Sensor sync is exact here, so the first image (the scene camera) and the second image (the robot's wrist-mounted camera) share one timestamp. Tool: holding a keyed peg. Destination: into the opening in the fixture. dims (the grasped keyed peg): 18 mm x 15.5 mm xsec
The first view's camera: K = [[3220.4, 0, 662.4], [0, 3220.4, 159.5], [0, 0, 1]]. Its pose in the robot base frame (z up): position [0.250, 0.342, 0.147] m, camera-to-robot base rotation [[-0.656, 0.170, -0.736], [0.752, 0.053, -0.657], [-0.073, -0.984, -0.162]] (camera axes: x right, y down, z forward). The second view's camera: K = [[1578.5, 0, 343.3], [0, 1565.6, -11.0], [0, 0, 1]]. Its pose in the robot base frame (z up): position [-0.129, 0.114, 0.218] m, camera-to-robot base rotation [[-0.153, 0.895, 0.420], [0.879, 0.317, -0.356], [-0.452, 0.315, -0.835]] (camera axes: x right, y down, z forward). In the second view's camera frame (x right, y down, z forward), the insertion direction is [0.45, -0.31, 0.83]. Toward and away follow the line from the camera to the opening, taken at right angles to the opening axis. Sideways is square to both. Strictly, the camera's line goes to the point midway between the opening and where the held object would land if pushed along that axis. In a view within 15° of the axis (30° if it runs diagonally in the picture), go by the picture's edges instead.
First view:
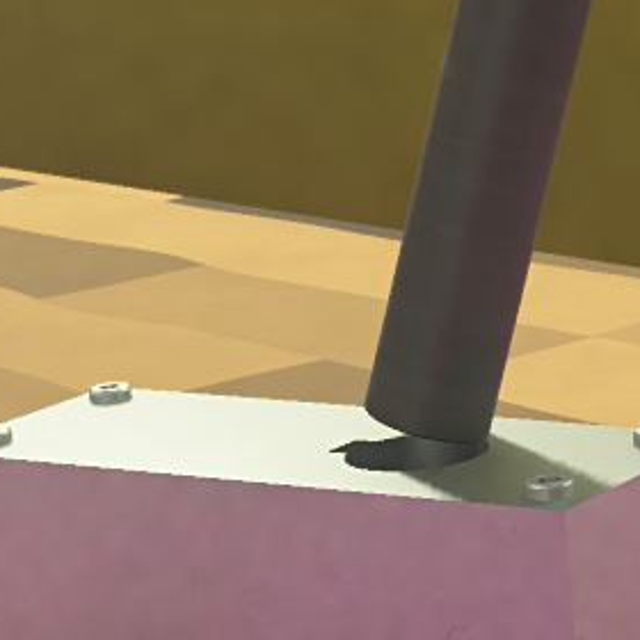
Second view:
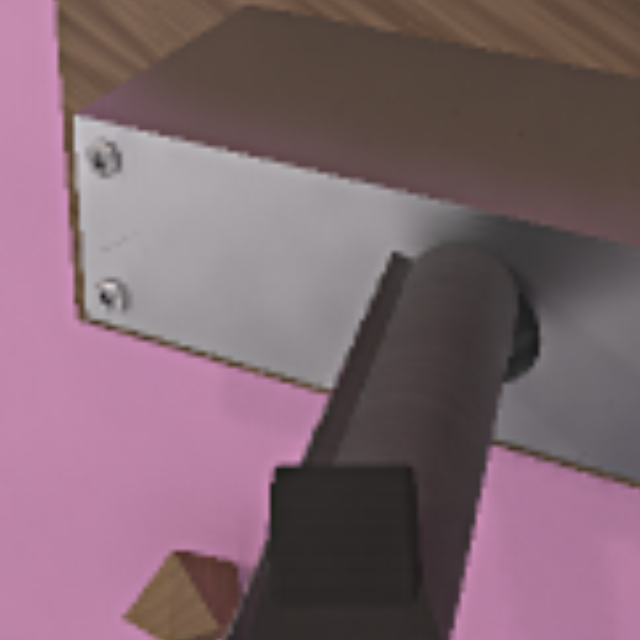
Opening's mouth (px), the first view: (416, 452)
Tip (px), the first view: (426, 421)
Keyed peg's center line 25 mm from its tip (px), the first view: (472, 223)
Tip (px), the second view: (458, 298)
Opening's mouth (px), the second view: (477, 325)
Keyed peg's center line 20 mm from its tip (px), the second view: (438, 367)
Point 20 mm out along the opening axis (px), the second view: (414, 407)
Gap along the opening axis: 2 mm
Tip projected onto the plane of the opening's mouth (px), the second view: (466, 290)
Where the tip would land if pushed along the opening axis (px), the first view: (427, 440)
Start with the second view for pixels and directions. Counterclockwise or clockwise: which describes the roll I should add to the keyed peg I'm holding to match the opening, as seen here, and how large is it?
Counterclockwise, 23°.
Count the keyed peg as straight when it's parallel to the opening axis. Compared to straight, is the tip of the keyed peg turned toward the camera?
No
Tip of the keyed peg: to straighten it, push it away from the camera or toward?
Toward
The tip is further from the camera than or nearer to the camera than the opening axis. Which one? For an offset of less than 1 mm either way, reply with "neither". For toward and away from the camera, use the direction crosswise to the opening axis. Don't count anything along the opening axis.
Nearer
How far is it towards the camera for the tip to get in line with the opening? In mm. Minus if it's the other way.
-3
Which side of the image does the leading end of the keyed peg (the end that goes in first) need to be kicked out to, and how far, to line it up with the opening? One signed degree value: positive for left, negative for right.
-9°
